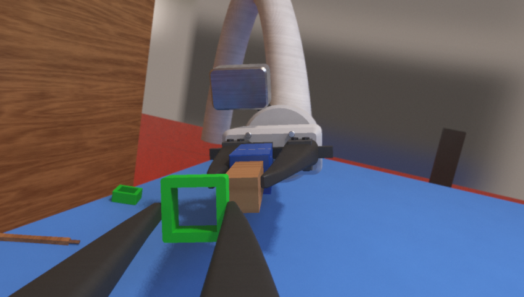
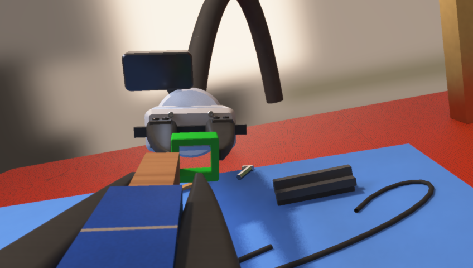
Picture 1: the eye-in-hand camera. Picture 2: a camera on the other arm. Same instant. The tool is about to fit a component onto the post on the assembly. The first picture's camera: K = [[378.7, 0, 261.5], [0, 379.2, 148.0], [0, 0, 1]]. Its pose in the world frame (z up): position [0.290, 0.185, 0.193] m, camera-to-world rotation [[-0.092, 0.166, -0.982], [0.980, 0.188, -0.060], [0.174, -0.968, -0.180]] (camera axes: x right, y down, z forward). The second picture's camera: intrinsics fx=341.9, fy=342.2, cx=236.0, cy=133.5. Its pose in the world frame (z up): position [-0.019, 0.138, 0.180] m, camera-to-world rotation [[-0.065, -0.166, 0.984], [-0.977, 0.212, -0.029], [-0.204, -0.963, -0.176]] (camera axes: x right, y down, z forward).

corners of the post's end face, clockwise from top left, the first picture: (221, 178), (257, 177), (259, 212), (223, 213)
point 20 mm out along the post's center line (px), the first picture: (234, 207)
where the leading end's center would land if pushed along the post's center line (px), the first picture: (205, 197)
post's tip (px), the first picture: (240, 195)
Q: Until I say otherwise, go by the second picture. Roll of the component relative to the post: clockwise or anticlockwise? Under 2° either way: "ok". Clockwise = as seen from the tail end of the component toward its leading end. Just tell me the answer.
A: ok
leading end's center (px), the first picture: (199, 204)
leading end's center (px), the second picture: (195, 160)
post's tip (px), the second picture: (163, 168)
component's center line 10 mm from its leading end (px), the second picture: (195, 154)
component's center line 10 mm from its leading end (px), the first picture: (194, 209)
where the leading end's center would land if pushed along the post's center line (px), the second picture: (195, 168)
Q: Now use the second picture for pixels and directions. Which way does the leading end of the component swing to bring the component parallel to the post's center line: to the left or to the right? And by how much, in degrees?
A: 2.6° left
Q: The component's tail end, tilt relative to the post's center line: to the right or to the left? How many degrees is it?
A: 2.6° left
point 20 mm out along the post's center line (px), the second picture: (166, 155)
